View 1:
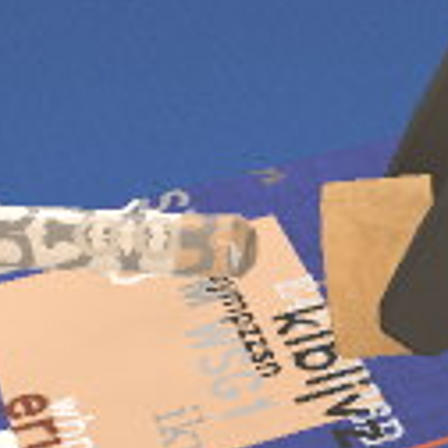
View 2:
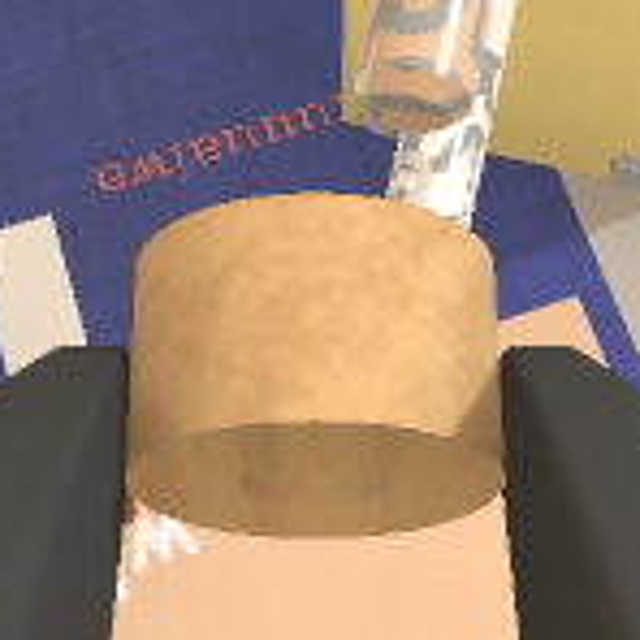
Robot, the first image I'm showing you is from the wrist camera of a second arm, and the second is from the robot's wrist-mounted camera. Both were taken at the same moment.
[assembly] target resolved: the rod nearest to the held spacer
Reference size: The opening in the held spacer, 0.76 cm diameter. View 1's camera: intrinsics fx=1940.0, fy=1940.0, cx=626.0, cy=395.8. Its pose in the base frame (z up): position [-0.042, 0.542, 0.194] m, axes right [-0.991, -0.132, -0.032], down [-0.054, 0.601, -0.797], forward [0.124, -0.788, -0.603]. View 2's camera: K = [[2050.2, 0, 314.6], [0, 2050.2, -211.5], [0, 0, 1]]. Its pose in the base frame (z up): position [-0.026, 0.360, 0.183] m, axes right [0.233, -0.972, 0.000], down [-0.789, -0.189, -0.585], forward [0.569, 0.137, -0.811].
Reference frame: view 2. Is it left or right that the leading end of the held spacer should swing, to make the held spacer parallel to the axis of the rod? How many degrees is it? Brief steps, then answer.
Leading end at (315, 266)
10 mm back along its center line: (315, 450)
If it were straight, that would be at (269, 445)
The difference has a component of 45.3 px right
At about 19.48 px/mm, that's 45.3 / 19.48 = 2.3 mm
Its tail end leans asin(2.3 / 10) = 13° that way, so its leading end points left
=> 13 deg right
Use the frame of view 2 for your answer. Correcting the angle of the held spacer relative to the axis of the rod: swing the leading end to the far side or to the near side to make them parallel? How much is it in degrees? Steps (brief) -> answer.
If it were straight, the held spacer would be seen about 68° from end-on
It's seen about 67° from end-on
Its tail end leans 68 - 67 = 1° to the near side, so its leading end points to the far side
=> 1 deg to the near side
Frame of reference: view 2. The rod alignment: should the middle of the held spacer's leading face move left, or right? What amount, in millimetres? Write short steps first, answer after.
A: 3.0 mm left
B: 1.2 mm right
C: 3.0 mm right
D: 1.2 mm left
Leading end at (315, 266), rod at (408, 113)
Gap along the axis ≈ 9.9 mm
Pushed straight on, it lands at (355, 106)
Its miss has a component of 53.2 px left
Scale that way ≈ 17.65 px/mm
Offset = 53.2 / 17.65 = 3.0 mm
=> C
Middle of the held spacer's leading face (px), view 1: (331, 271)
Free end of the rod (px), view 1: (251, 247)
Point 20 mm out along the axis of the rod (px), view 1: (427, 255)
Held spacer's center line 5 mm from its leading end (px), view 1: (377, 267)
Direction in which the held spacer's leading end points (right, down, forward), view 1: [-0.99, 0.09, -0.06]
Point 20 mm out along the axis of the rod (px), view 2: (327, 457)
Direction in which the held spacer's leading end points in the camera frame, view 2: [0.00, -0.81, 0.59]
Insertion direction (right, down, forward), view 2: [0.23, -0.79, 0.57]
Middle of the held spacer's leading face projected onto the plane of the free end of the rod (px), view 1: (244, 267)
